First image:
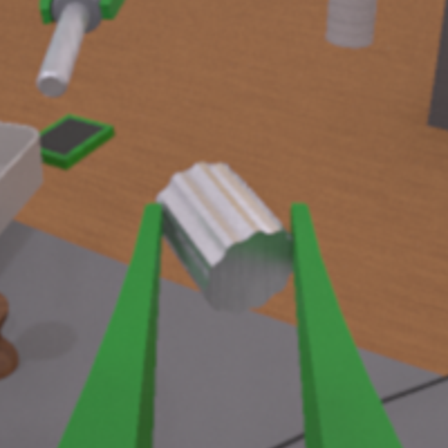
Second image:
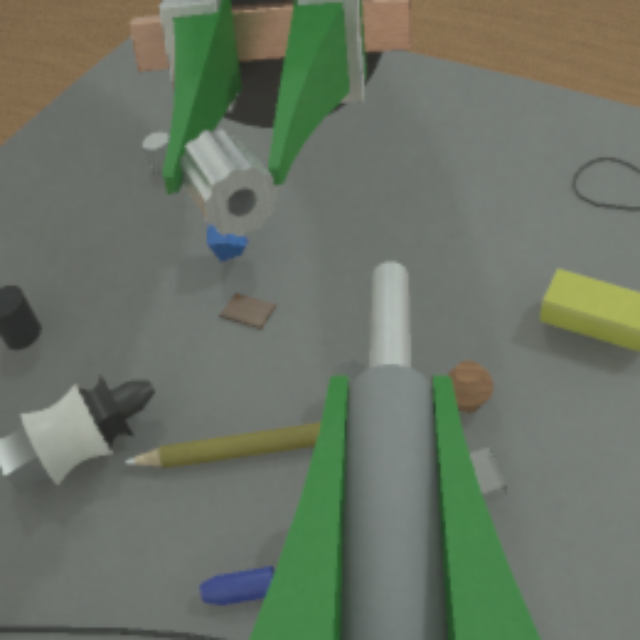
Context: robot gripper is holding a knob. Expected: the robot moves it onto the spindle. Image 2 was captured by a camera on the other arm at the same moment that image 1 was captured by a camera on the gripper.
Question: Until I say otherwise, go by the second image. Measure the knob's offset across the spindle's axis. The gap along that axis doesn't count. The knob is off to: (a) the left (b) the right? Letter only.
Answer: a

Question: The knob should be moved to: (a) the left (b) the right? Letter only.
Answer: b

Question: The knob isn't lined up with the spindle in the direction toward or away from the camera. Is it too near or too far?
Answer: Too far

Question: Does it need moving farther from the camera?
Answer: No.

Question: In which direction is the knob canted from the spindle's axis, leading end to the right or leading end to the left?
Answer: Right

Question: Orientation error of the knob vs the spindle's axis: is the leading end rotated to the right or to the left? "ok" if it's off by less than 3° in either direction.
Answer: Right
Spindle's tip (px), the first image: (51, 86)
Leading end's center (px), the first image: (197, 203)
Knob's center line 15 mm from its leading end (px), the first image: (238, 255)
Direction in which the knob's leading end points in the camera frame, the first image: [-0.52, -0.51, 0.69]
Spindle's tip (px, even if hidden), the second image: (390, 275)
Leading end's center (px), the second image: (242, 202)
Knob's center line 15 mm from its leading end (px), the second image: (219, 171)
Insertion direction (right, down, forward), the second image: [0.07, 0.64, -0.77]
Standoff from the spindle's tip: 32.7 mm
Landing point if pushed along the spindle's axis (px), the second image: (216, 293)
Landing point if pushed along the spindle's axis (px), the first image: (204, 94)
